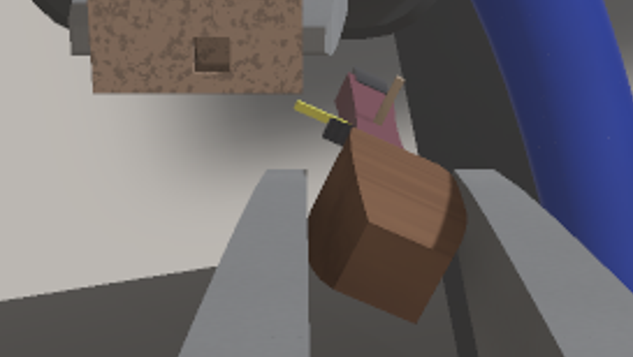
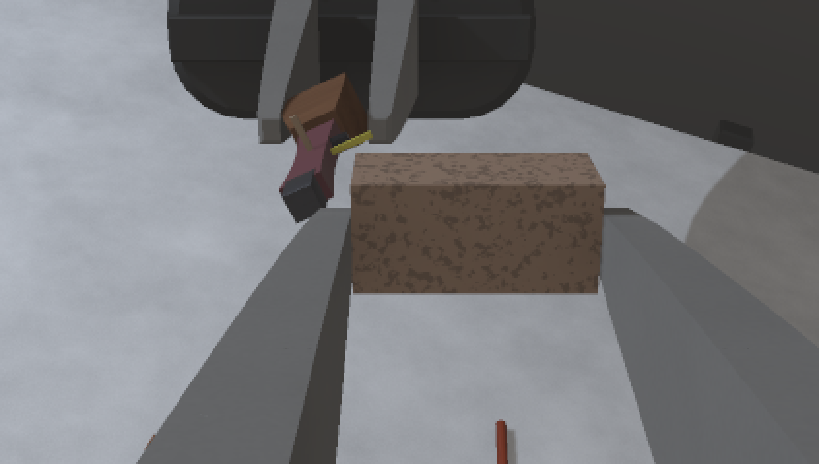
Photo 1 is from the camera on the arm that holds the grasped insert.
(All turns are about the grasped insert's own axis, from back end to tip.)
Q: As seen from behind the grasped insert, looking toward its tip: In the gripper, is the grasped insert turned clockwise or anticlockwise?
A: Clockwise
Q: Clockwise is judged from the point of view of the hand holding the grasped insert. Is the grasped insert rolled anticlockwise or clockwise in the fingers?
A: Clockwise
